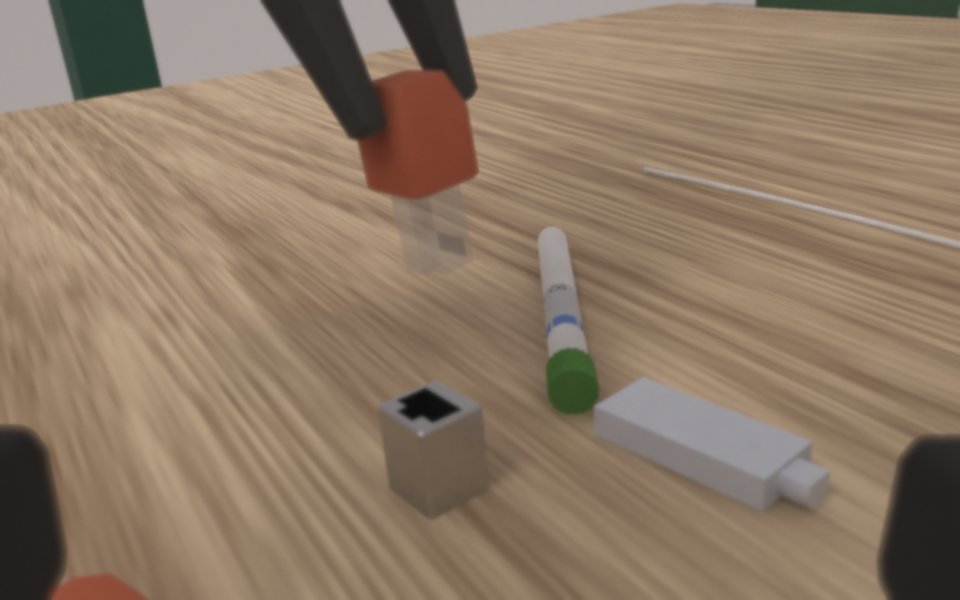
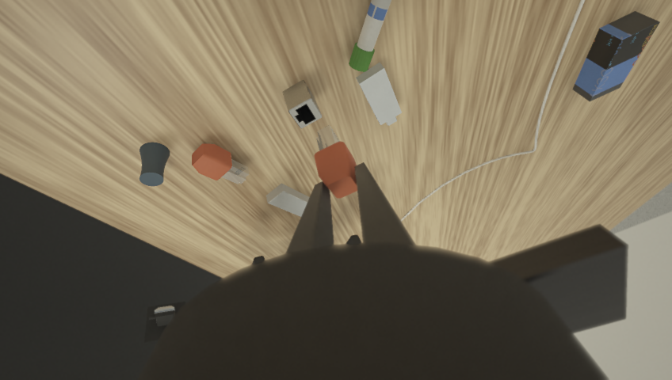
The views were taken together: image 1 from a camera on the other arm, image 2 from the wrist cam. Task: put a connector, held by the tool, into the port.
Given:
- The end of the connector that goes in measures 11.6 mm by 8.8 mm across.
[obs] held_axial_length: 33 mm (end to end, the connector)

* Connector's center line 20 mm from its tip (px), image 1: (417,154)
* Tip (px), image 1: (439,262)
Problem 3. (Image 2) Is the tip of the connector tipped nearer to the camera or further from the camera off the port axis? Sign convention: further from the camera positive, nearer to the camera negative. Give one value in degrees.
2
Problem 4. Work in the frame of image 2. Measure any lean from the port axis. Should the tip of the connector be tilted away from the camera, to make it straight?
No
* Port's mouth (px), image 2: (305,114)
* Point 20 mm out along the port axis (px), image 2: (314,138)
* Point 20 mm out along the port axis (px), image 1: (417,306)
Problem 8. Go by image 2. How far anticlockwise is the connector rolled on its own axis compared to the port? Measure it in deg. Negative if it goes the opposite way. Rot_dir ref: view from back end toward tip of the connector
2
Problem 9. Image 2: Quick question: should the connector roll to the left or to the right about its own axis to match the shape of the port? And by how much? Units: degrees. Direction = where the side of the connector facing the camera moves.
Right, 2°
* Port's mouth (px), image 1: (429,404)
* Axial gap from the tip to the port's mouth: 25 mm
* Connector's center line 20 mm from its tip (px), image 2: (337,165)
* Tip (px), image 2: (328,135)
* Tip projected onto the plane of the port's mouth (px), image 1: (452,386)
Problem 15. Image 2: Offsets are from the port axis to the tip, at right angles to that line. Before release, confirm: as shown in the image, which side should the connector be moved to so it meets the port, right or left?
Left
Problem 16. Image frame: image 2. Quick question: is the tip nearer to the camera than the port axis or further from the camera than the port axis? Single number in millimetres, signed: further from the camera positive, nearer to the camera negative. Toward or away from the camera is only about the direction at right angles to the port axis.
-4
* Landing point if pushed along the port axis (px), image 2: (315,104)
